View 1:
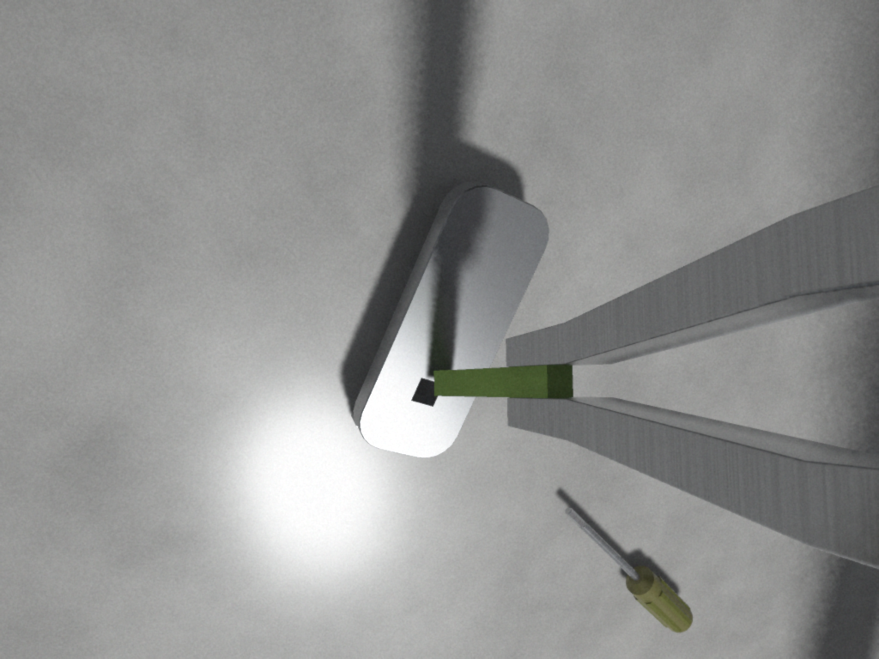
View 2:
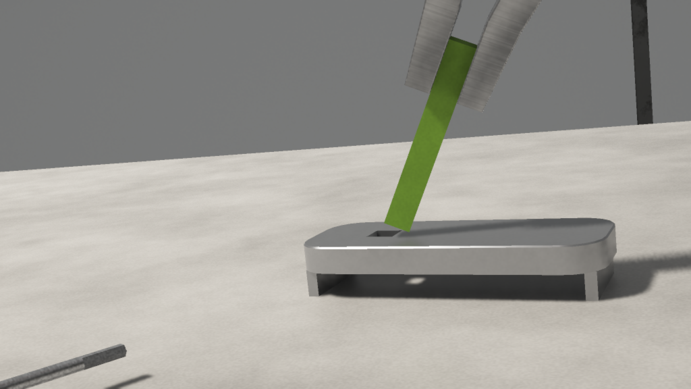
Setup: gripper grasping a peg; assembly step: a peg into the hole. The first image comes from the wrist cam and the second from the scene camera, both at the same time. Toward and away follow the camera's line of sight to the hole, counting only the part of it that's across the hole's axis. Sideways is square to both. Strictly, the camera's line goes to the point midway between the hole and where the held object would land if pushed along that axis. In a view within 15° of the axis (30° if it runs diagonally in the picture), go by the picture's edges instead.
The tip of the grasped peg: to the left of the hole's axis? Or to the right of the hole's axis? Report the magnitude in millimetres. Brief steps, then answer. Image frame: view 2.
Tip at [398, 223], hole at [384, 233]
Gap along the axis ≈ 3.2 mm
Pushed straight in, it lands at [399, 235]
Its miss has a component of 14.6 px right
Scale that way ≈ 3.66 px/mm
Offset = 14.6 / 3.66 = 4.0 mm
=> Right, 4.0 mm
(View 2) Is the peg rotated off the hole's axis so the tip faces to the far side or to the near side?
Far side
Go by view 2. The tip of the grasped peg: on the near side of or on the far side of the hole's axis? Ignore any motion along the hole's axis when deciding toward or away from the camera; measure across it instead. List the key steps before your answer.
View 2: tip at [398, 223], hole at [384, 233]
View 1: tip at [445, 383], hole at [427, 392]
Let g be the gap along the axis, d the offset away from view 2's camera, and s the offset to the right in view 2
s ≈ 4.0 mm
In view 2 it looks 2.4 mm out along the axis: 0.98 g + 0.2 d = 2.4
In view 1 it looks 5.7 mm across the axis (right is positive): -0.81 d + 0.59 s = 5.7
Solving: g = 3.3 mm, d = -4.1 mm
=> Near side
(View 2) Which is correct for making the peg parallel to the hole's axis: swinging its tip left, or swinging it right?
Right
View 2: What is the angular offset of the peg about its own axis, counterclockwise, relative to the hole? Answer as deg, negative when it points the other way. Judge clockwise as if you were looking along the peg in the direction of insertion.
+15
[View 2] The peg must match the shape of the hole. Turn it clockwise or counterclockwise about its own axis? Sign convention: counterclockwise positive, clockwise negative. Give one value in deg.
-15
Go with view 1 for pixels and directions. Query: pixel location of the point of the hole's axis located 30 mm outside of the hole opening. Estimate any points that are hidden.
[466, 443]
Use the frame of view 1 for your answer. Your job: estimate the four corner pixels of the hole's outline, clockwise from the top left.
[421, 377], [443, 384], [433, 406], [410, 400]
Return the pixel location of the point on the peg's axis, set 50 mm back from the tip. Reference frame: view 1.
[555, 381]
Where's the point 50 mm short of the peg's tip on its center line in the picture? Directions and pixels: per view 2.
[461, 48]
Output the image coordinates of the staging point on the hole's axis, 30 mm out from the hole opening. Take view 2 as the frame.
[373, 125]
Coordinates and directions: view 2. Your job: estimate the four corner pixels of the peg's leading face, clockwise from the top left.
[387, 215], [411, 223], [409, 232], [383, 223]
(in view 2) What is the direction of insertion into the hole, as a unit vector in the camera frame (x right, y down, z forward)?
[0.10, 0.98, 0.15]
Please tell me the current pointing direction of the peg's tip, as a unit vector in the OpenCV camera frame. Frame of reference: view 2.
[-0.30, 0.90, 0.32]
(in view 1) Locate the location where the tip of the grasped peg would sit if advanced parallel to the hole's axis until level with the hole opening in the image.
[441, 378]
